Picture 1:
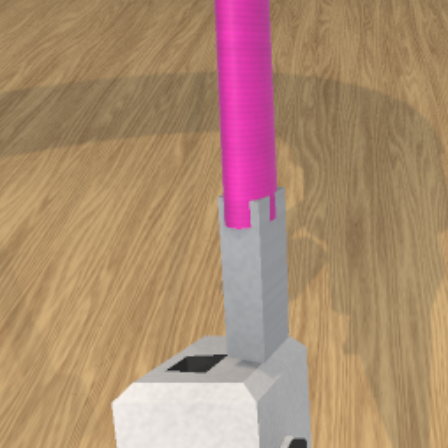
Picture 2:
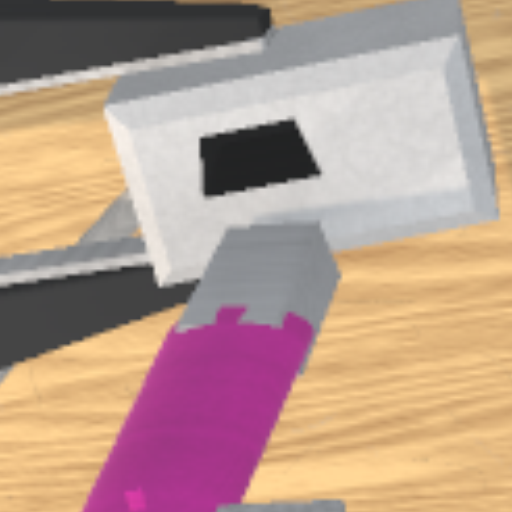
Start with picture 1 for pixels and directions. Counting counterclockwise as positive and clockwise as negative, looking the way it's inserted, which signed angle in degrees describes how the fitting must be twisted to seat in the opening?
5°
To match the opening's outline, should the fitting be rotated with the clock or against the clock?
against
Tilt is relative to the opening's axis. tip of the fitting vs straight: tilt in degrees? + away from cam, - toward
+9°
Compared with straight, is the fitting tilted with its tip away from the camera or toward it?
It's tilted with its tip away from the camera.
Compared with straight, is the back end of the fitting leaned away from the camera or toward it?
Toward the camera
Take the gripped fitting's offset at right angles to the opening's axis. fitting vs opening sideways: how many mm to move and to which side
7.5 mm, left
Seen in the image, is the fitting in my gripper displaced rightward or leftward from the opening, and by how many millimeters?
Rightward, 7.5 mm
